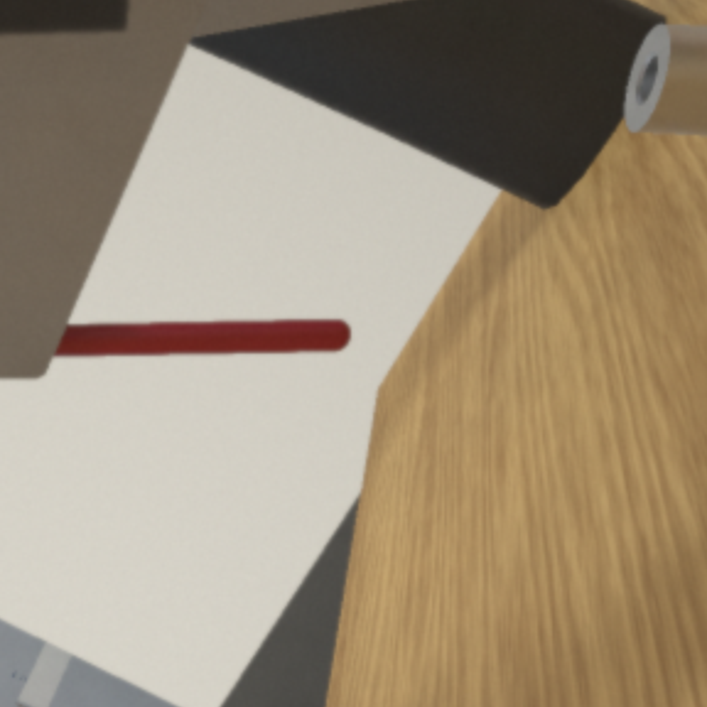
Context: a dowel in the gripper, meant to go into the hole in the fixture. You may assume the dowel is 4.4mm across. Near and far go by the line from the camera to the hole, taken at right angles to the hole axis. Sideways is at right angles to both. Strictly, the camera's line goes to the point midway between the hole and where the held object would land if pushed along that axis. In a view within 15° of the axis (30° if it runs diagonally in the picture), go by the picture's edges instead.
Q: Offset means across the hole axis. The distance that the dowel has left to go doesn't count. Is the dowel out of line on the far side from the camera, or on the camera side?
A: On the camera side, 22 mm.
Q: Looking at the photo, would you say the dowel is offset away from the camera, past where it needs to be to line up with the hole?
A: No
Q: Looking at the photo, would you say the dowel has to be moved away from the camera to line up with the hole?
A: Yes
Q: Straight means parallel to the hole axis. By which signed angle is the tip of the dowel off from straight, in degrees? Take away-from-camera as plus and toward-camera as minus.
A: +5°
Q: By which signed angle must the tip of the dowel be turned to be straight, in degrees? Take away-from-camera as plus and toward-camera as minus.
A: -5°
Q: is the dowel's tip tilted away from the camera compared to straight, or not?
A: yes
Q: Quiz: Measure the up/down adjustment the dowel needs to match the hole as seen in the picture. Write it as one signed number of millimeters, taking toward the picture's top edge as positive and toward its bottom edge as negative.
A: +35 mm
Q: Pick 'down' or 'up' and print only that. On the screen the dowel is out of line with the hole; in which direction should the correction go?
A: up
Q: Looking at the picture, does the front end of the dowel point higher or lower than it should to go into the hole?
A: higher
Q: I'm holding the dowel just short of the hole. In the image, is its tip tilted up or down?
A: Up
